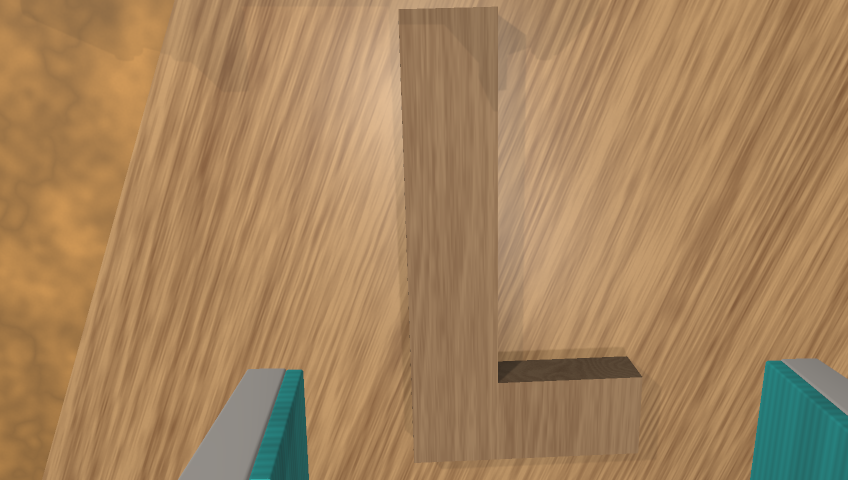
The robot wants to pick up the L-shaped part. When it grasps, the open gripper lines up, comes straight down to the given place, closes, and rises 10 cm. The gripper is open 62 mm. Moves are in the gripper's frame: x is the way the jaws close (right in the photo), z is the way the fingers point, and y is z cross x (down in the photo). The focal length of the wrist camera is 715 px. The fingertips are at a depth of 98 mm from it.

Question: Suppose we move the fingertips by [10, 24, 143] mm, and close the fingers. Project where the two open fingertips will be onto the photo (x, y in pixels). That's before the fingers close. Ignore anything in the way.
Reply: [393, 277] and [575, 274]

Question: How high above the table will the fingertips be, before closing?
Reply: 6 mm

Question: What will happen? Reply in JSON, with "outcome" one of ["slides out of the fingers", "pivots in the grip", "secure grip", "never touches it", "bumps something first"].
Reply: {"outcome": "secure grip"}
